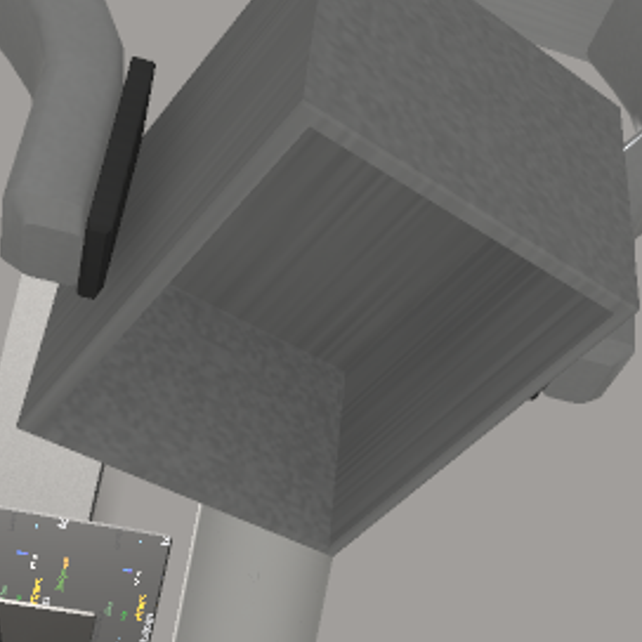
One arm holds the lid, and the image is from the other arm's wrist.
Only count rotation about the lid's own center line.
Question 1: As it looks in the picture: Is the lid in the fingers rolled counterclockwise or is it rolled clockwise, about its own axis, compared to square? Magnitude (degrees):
Clockwise, 20 degrees
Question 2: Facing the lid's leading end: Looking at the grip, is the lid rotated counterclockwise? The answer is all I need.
No
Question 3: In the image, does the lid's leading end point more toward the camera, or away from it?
Toward
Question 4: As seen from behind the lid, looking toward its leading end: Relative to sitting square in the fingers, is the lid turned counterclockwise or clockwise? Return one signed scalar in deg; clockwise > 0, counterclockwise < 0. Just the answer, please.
-20
